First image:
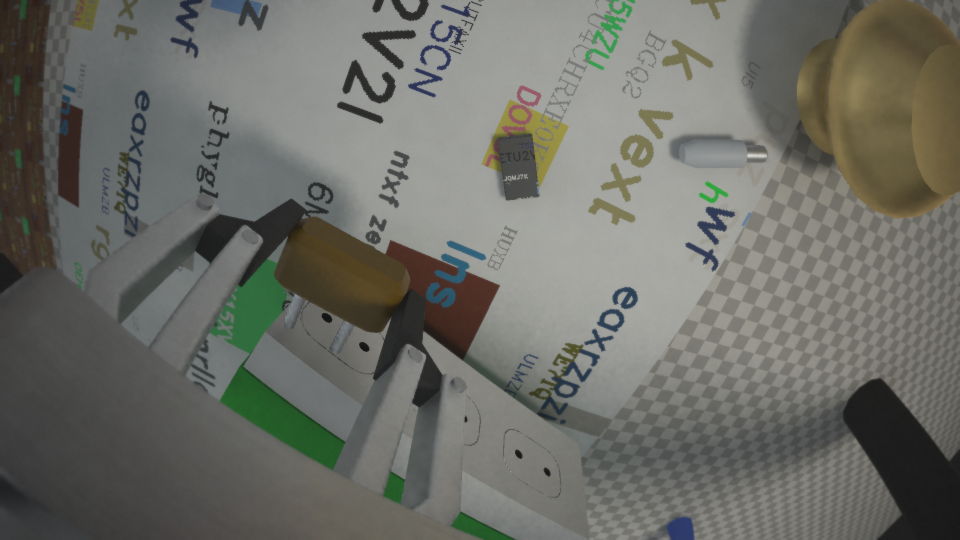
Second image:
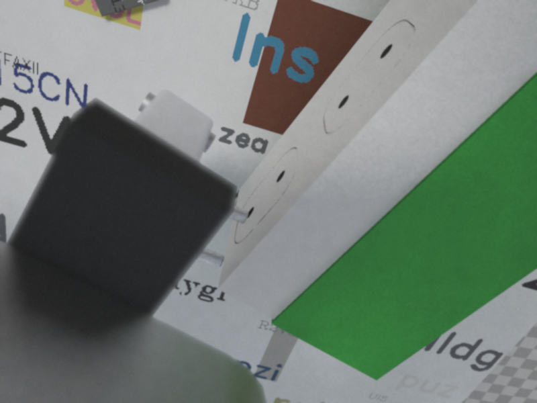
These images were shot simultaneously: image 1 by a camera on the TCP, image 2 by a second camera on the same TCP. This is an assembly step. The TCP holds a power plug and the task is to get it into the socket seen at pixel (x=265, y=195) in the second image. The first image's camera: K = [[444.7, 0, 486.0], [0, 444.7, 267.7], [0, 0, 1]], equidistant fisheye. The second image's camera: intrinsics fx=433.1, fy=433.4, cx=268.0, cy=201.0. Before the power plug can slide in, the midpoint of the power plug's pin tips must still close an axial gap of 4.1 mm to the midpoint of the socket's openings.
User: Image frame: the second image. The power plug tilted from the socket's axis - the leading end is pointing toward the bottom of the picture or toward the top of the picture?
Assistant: Up
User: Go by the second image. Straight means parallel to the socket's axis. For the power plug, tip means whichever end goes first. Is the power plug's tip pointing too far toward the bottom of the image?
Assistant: No
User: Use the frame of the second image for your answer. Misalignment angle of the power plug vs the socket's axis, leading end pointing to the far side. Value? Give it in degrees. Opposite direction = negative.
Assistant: -5
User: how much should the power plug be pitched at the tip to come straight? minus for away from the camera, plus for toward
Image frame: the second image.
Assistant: -5°
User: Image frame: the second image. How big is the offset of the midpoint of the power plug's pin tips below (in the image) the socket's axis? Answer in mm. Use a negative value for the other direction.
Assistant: +18.9
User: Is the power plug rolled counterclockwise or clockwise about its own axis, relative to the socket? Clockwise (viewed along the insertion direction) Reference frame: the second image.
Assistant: Counterclockwise
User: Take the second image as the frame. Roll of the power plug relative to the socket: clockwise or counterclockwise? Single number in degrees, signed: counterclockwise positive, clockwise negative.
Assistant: +5
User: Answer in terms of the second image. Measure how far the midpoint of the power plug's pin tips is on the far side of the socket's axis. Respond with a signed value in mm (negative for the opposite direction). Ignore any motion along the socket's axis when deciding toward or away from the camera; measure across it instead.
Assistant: -11.7
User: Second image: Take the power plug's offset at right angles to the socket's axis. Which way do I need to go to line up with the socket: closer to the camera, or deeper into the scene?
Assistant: Deeper into the scene.
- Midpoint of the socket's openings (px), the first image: (345, 332)
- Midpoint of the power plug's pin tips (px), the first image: (311, 338)
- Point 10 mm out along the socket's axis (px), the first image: (358, 317)
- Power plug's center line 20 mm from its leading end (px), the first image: (330, 297)
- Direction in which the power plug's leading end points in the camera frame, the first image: [-0.53, 0.75, 0.38]
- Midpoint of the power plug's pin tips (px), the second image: (233, 240)
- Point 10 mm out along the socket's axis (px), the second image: (241, 180)
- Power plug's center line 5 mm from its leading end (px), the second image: (219, 234)
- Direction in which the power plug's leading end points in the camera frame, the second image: [0.90, 0.40, 0.20]
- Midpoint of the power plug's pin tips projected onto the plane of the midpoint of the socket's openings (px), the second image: (244, 246)
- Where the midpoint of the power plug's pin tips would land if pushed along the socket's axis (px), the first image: (306, 344)
